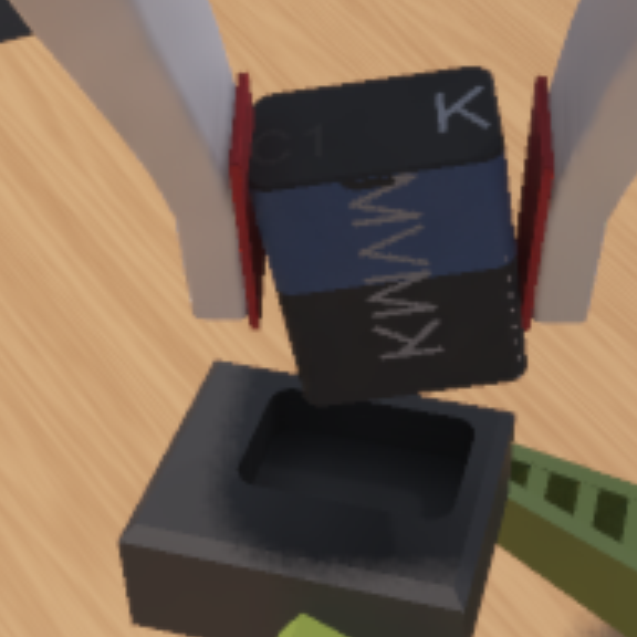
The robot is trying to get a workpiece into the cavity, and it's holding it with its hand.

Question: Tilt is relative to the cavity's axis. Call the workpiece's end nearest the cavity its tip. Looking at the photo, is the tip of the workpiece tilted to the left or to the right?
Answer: To the right.
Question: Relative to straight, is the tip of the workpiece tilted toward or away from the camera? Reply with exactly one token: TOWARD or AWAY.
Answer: AWAY
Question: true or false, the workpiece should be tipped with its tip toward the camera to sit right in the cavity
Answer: true
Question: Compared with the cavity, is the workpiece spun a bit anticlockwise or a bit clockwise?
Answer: anticlockwise
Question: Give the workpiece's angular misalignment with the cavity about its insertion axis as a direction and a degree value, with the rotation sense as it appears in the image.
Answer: anticlockwise 16 deg
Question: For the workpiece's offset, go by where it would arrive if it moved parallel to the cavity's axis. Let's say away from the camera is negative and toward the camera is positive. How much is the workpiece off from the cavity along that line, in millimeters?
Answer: -3 mm
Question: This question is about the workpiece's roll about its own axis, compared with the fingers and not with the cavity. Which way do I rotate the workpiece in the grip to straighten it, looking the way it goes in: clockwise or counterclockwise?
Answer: clockwise
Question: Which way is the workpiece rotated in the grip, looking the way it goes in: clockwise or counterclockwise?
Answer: counterclockwise
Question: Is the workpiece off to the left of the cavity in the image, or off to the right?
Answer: It's off to the right.
